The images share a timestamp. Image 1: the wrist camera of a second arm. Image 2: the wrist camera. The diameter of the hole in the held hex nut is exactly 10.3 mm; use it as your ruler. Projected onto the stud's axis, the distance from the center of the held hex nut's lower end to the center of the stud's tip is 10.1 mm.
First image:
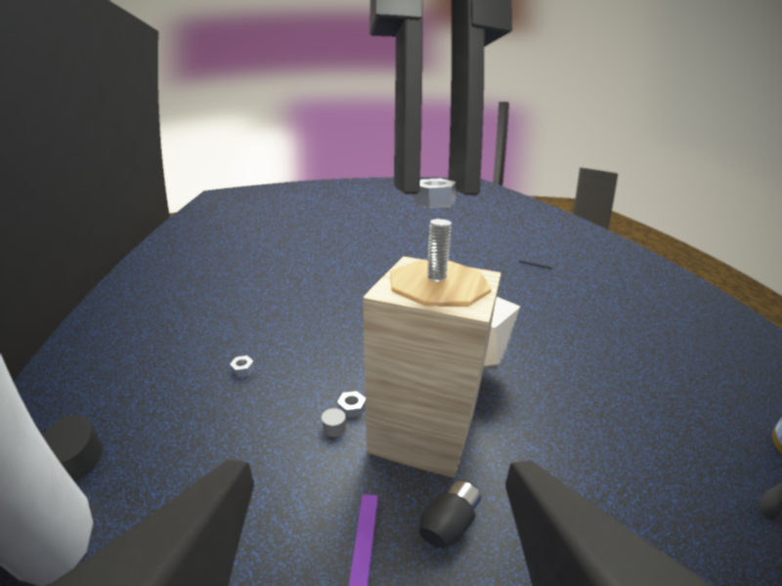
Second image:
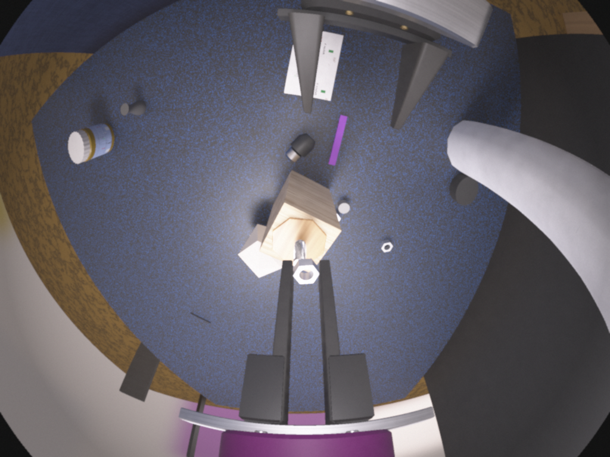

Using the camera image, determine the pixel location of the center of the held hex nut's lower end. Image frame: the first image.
(435, 202)
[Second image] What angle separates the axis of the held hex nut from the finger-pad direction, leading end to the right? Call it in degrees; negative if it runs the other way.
-5
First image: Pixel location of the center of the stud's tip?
(440, 222)
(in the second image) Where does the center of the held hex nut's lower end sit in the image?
(305, 267)
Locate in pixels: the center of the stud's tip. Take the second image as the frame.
(299, 263)
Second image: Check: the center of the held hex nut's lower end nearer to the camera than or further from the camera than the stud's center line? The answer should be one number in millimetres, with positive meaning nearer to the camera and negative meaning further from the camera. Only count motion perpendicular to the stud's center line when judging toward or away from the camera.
4.9
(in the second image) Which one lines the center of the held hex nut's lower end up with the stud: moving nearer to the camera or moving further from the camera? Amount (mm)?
further, 4.9 mm
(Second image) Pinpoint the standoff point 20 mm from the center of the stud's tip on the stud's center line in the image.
(298, 281)
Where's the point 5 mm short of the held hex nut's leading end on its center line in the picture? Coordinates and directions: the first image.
(434, 191)
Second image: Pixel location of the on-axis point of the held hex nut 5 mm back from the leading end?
(305, 271)
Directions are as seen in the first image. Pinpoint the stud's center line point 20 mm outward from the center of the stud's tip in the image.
(443, 178)
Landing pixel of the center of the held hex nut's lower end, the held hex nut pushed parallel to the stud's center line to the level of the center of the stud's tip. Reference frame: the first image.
(433, 224)
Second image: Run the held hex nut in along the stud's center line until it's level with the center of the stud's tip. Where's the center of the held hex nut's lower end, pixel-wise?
(305, 259)
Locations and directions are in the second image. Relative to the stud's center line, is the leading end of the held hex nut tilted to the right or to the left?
left
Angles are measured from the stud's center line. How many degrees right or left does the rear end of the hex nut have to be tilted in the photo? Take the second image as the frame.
5° left.
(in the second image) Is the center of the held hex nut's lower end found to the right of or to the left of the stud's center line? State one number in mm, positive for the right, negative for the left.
4.4
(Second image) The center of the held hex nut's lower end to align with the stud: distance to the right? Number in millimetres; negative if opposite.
-4.4
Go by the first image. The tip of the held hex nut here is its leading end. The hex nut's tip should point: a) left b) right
a
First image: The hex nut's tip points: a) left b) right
b
